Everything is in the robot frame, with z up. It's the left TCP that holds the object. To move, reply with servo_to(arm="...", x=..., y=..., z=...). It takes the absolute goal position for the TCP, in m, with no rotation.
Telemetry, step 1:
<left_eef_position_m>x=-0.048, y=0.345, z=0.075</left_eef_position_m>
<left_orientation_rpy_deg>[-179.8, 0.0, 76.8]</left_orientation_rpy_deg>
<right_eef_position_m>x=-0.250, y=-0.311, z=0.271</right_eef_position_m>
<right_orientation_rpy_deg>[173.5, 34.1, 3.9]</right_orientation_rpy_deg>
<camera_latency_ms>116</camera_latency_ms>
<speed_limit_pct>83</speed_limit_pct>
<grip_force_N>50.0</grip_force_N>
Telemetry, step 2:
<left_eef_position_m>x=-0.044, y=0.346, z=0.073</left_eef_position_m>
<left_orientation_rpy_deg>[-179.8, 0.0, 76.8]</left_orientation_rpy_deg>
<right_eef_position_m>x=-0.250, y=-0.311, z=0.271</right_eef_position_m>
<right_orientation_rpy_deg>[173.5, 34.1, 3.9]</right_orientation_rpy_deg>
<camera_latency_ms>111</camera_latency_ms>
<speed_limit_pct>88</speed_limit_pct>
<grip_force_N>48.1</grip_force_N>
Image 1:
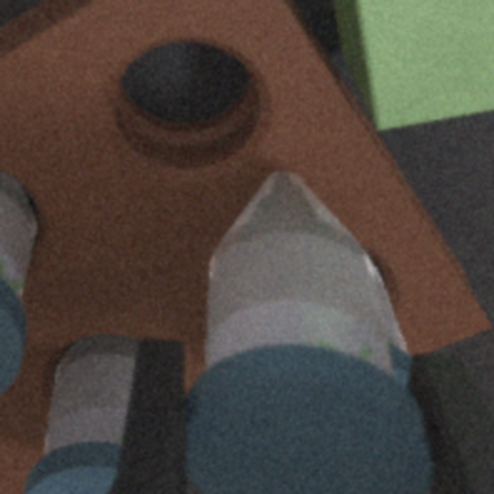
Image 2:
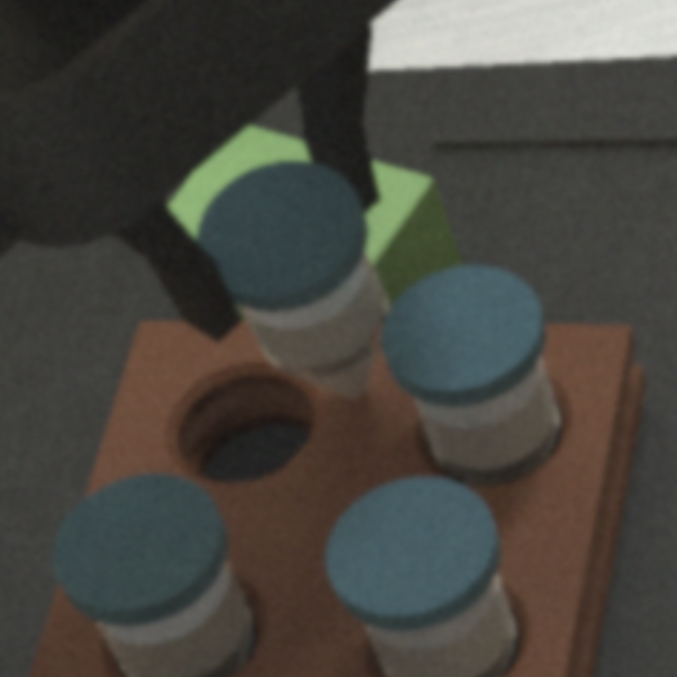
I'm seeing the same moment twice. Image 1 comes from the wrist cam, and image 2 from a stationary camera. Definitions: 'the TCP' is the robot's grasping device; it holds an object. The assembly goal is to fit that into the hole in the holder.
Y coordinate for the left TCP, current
0.346 m

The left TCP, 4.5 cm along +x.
servo_to(arm="left", x=0.001, y=0.346, z=0.073)

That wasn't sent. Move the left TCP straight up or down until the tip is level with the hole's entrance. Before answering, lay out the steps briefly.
Now at x=-0.044, y=0.346, z=0.073
Move by x=0.000, y=0.000, z=-0.003
x: -0.044 + 0.000 = -0.044
y: 0.346 + 0.000 = 0.346
z: 0.073 - 0.003 = 0.070
Answer: servo_to(arm="left", x=-0.044, y=0.346, z=0.070)

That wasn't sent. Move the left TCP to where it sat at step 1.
servo_to(arm="left", x=-0.048, y=0.345, z=0.075)
